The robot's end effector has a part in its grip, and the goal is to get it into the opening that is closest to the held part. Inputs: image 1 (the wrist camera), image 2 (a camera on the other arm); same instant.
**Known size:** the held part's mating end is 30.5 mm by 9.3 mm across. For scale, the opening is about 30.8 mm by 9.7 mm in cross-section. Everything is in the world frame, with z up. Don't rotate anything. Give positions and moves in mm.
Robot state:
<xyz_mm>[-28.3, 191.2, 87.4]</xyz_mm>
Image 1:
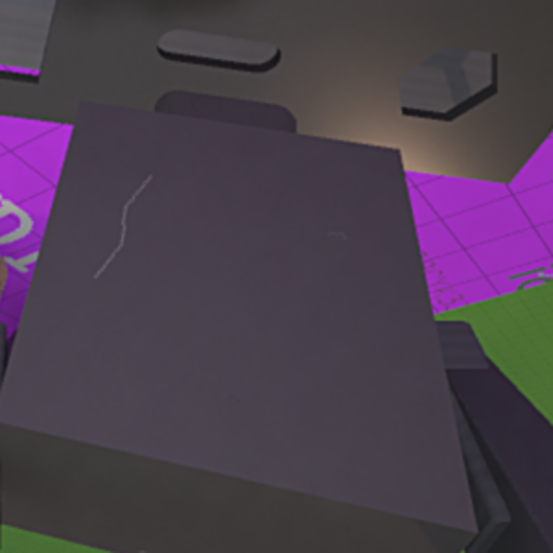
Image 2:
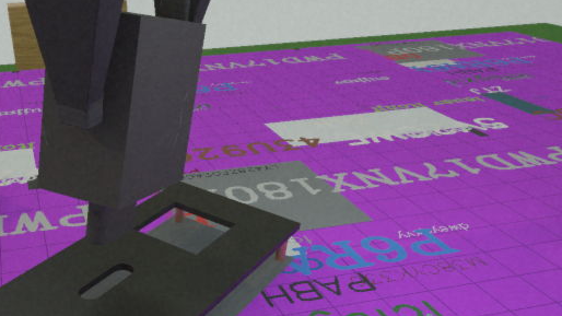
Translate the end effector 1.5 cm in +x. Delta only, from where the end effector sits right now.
[15.0, 0.0, 0.0]
